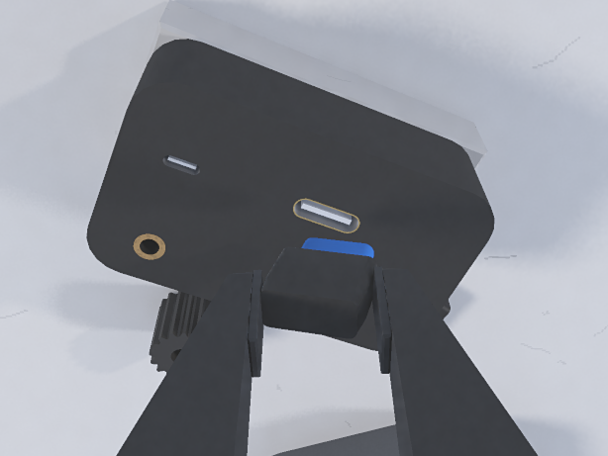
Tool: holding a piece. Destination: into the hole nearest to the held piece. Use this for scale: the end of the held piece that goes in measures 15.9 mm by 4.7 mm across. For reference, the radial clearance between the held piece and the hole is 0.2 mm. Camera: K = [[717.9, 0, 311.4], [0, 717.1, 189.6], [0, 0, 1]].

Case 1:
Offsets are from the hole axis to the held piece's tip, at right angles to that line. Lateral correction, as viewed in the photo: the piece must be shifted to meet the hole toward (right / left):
Left

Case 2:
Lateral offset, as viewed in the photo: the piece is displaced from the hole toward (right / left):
Right

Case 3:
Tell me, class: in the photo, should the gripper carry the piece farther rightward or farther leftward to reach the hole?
It should carry it farther leftward.

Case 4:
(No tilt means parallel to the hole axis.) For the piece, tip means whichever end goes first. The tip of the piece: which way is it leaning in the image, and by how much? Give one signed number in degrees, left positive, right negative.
-15.5°

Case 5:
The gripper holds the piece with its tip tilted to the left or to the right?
The tip is tilted to the right.

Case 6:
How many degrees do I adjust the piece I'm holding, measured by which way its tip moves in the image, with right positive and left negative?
-15.5°

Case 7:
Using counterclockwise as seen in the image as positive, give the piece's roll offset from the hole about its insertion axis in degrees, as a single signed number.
25.2

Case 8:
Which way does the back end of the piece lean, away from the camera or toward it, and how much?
Toward the camera, 9.3 degrees.

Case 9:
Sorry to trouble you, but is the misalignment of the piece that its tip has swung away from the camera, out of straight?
Yes

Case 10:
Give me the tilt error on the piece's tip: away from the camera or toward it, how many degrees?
Away from the camera, 9.3°
